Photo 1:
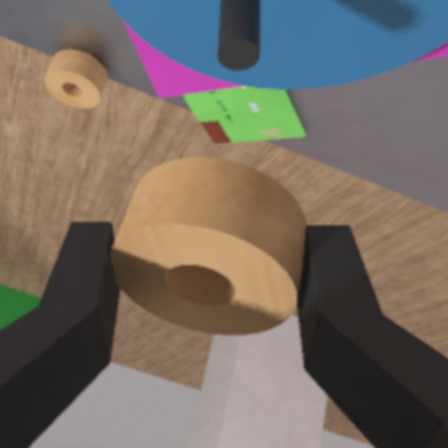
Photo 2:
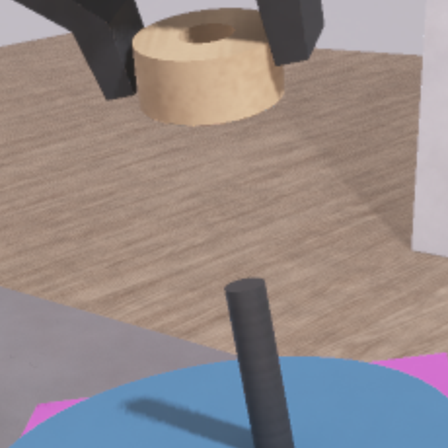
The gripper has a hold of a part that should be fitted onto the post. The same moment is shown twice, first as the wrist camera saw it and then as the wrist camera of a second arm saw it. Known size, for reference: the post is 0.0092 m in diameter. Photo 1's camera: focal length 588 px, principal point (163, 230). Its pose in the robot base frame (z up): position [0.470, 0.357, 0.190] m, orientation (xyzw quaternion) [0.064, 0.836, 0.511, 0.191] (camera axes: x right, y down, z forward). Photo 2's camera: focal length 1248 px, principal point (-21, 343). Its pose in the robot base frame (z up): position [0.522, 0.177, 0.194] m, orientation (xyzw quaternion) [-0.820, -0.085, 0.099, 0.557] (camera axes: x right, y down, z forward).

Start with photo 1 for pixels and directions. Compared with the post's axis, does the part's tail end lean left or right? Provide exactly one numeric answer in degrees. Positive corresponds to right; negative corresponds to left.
-9

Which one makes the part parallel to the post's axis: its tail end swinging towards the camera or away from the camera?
Away

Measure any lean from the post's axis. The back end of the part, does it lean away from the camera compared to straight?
No

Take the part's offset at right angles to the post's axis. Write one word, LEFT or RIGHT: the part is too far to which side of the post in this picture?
LEFT

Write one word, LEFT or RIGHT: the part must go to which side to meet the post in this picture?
RIGHT

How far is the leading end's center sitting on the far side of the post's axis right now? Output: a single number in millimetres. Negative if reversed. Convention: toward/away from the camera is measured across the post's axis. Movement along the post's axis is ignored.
-6

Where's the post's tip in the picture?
(238, 55)

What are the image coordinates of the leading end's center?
(217, 219)

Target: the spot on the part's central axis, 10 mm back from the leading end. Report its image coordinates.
(205, 266)

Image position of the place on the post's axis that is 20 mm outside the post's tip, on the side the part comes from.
(235, 129)

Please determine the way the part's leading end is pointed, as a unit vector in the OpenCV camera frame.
[0.26, -0.77, 0.59]

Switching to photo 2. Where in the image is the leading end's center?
(211, 97)

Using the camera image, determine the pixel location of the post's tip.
(244, 284)

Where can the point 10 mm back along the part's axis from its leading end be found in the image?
(207, 51)

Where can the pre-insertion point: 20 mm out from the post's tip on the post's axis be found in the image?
(229, 200)

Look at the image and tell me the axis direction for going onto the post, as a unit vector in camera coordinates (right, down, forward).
[0.24, 0.92, 0.31]

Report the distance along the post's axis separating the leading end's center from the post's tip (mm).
44

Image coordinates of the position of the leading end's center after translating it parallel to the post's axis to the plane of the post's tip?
(247, 294)

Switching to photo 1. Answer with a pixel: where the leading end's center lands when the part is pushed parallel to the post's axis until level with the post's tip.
(227, 32)
